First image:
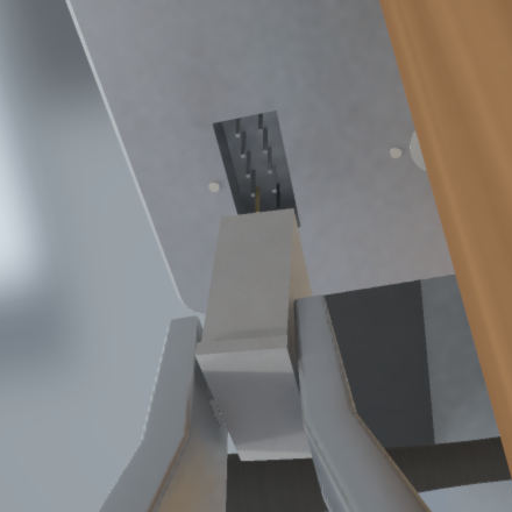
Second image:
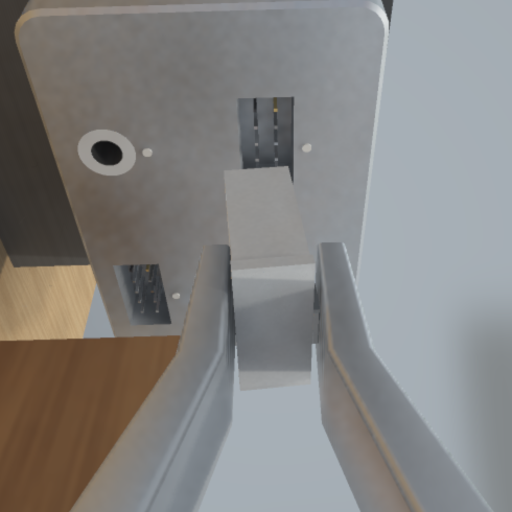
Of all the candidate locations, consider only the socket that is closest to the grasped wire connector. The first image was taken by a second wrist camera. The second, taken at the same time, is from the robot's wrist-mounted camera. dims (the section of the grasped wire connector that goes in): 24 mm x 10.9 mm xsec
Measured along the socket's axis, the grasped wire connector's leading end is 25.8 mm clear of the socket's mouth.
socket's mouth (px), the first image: (258, 178)
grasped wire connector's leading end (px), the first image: (272, 269)
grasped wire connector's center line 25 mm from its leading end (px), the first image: (262, 398)
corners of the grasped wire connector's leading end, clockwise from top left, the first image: (221, 215), (293, 207), (317, 315), (254, 321)
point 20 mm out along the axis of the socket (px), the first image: (258, 239)
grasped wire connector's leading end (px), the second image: (257, 224)
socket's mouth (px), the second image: (266, 148)
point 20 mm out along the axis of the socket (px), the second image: (268, 211)
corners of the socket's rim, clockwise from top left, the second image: (235, 98), (293, 96), (293, 192), (242, 193)
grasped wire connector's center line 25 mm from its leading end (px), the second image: (273, 322)
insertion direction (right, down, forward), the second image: [-0.03, -0.72, 0.70]
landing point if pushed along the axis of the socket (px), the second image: (256, 140)
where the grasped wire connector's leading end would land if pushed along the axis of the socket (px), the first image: (271, 185)
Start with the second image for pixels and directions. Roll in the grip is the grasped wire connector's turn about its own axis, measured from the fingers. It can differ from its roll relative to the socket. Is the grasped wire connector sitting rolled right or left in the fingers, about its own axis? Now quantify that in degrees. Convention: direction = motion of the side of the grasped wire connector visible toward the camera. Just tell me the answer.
0 degrees
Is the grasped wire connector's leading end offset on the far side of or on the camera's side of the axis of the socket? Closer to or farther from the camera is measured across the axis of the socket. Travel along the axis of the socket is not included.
camera's side
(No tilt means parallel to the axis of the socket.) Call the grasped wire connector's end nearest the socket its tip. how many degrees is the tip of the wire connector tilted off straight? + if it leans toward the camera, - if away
-7°
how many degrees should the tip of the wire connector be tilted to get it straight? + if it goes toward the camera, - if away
+7°
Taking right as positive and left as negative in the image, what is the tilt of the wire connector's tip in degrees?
-5°
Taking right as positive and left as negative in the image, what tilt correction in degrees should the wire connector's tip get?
5°
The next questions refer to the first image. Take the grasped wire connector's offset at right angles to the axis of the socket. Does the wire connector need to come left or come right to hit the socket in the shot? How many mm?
Left, 2 mm
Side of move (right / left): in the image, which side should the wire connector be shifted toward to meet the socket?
Left
